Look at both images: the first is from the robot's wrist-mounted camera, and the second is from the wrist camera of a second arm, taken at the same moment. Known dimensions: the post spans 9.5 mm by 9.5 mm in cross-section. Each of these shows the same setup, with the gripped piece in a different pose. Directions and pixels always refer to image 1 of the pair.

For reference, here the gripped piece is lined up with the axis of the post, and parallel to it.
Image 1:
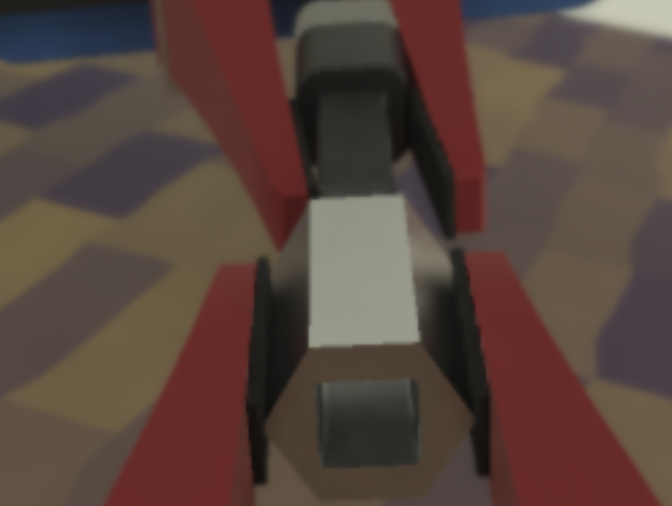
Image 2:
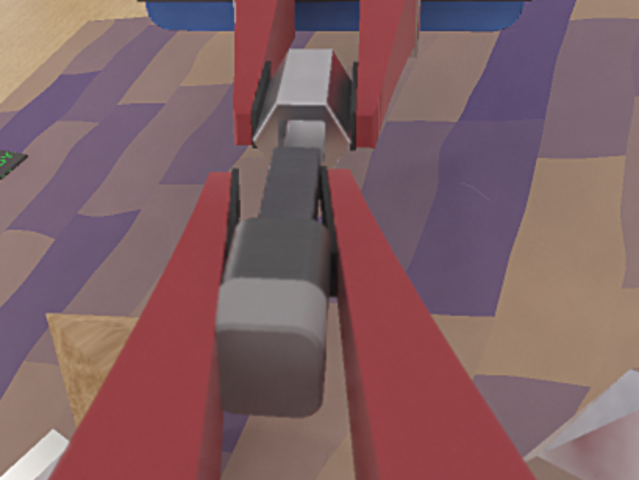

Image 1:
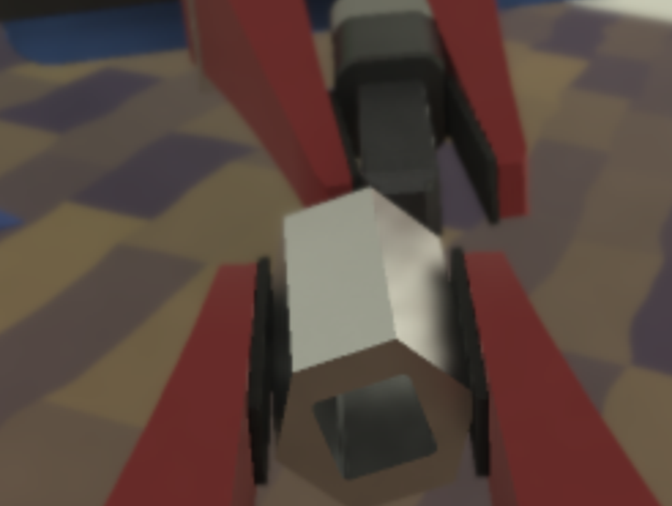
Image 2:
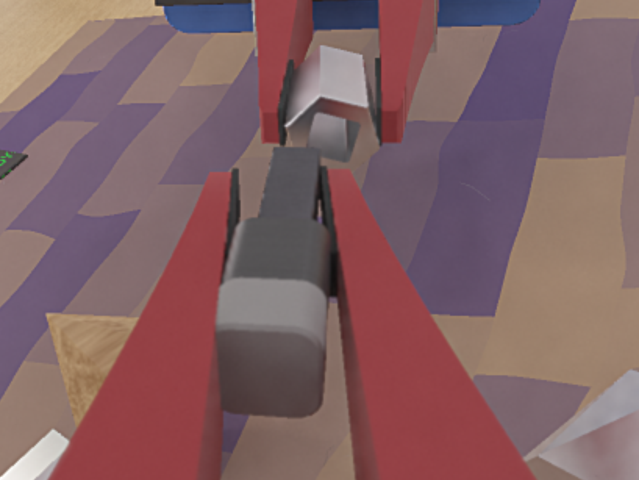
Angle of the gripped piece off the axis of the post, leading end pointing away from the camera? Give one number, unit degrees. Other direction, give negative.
-1
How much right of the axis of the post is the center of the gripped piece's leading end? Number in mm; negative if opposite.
-6.4
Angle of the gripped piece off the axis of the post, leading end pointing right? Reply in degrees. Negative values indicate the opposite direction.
-3
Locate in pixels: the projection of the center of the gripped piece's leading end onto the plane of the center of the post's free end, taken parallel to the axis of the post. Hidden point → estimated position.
(350, 218)
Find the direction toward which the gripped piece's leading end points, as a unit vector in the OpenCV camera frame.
[0.00, -0.47, 0.88]

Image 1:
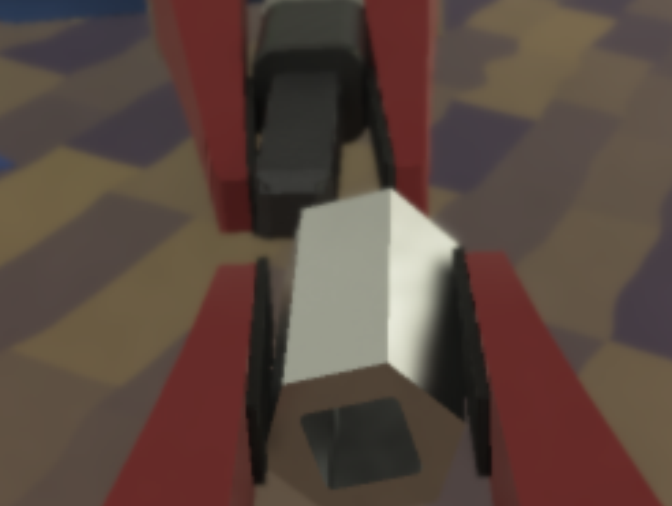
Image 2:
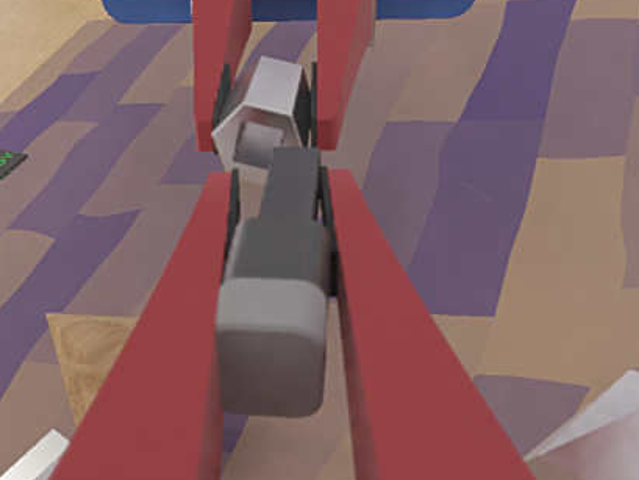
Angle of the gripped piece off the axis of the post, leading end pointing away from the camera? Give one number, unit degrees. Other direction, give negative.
-3
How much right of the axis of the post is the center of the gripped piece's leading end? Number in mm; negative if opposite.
+9.2
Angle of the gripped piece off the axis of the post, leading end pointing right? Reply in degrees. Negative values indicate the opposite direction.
0
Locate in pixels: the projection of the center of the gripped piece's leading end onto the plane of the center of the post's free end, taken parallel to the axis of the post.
(370, 220)
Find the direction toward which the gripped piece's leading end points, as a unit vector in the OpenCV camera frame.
[0.09, -0.53, 0.84]

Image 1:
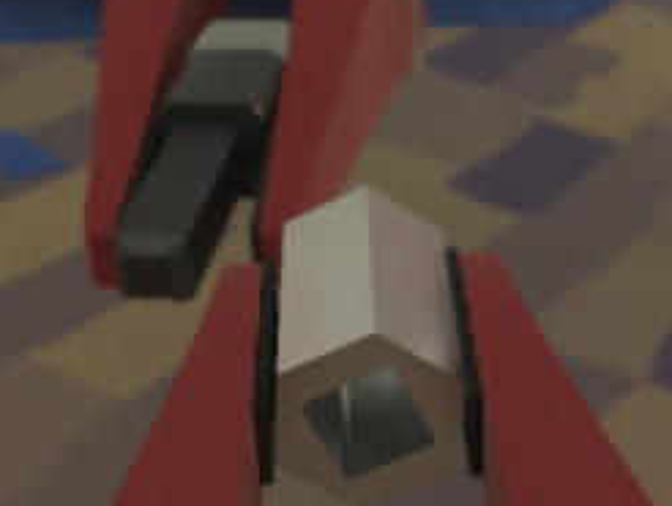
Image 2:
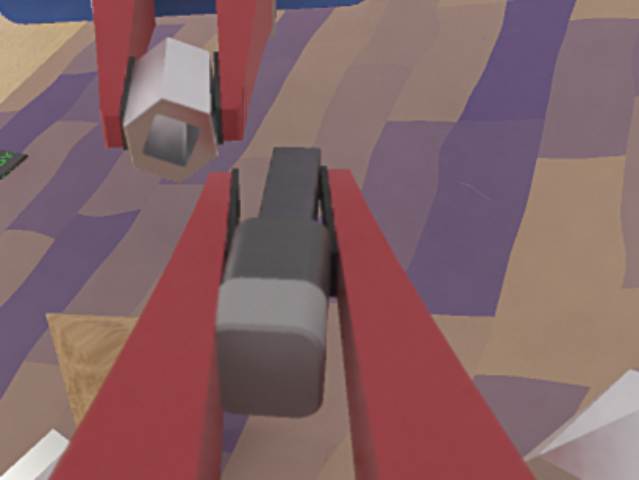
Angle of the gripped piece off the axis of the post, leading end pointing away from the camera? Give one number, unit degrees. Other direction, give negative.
+6
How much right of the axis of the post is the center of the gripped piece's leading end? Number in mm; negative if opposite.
+22.6
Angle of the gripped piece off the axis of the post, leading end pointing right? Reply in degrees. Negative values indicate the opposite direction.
-8
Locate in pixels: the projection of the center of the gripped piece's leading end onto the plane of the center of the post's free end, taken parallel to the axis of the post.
(362, 257)
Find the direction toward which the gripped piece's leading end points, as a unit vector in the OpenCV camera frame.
[0.05, -0.45, 0.89]

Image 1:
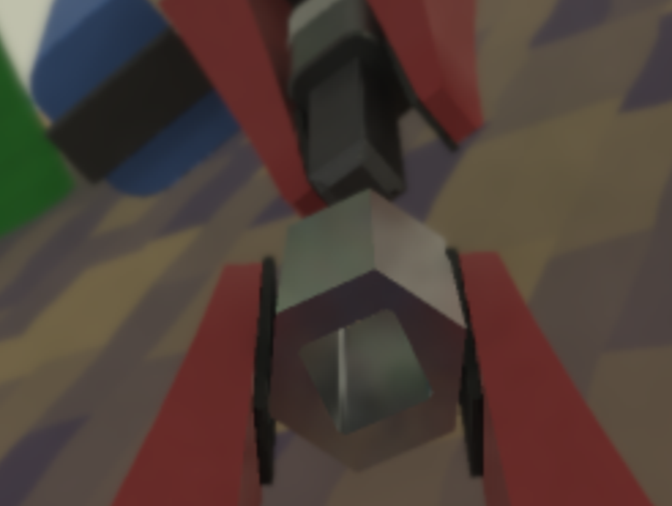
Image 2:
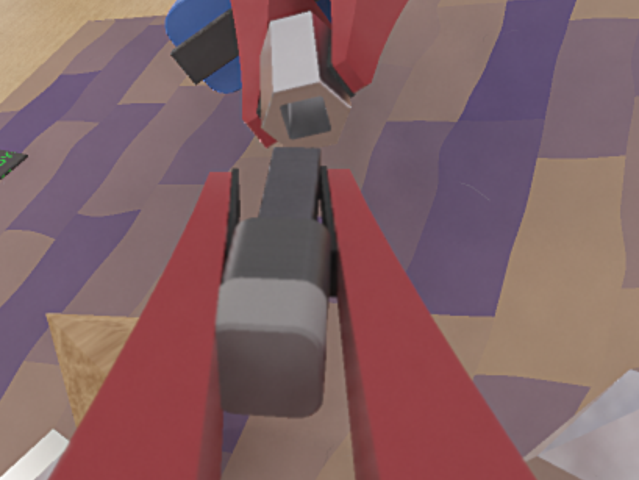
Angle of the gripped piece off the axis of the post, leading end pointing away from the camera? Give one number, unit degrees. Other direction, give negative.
+12
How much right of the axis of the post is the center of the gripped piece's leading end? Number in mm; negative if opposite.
0.0
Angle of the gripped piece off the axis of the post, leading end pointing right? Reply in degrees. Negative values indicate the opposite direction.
0
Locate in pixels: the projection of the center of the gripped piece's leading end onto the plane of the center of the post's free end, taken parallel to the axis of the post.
(357, 192)
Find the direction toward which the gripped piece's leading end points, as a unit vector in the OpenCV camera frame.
[0.07, -0.26, 0.96]

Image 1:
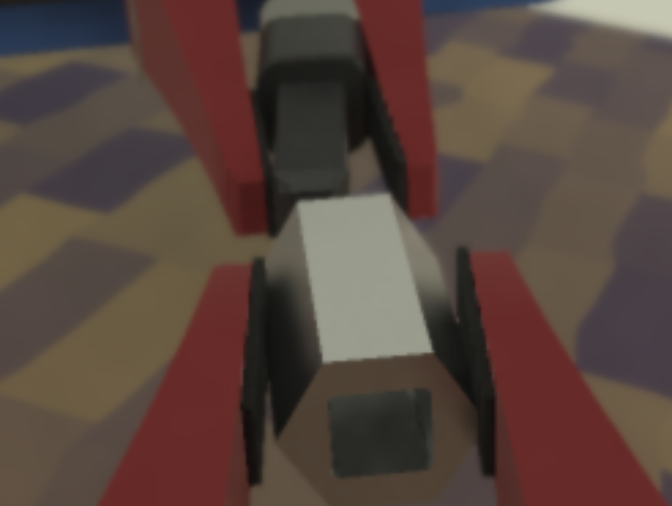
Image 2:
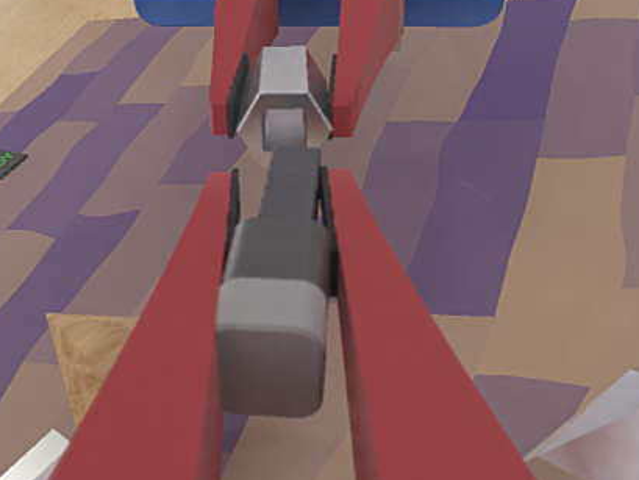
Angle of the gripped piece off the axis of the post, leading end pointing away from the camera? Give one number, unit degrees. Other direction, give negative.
-3
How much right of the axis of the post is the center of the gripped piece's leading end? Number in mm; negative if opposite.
+4.1
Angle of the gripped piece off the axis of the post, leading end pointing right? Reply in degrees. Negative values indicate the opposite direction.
-5
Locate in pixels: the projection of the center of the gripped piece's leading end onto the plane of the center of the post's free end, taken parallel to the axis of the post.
(344, 207)
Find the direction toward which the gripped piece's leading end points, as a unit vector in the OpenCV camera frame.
[-0.04, -0.49, 0.87]
